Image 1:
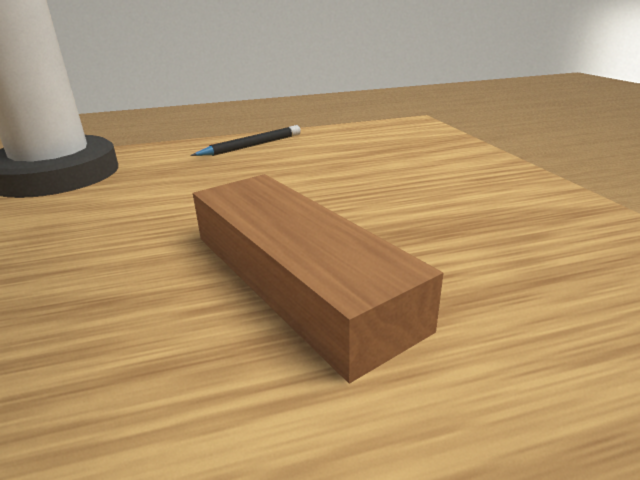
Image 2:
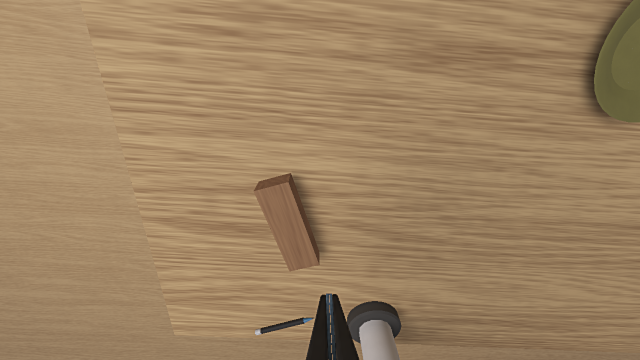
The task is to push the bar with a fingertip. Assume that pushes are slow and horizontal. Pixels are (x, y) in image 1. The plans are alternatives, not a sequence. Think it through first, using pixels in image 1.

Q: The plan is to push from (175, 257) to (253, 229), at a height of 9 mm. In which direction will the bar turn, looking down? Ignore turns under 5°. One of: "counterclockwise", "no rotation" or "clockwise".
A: Center of mass: (296, 252)
Looking along the push, its line passes 42 mm left of the center of mass.
Pushing on the left turns it clockwise.
Answer: clockwise

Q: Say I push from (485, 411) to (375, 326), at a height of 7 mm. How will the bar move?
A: Center of mass: (296, 252)
The line of the push goes through the center of mass.
That leaves almost no lever to turn it.
Answer: It slides along with almost no turn.

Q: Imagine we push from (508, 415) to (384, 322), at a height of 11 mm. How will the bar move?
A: Center of mass: (296, 252)
The line of the push goes through the center of mass.
That leaves almost no lever to turn it.
Answer: It slides along with almost no turn.
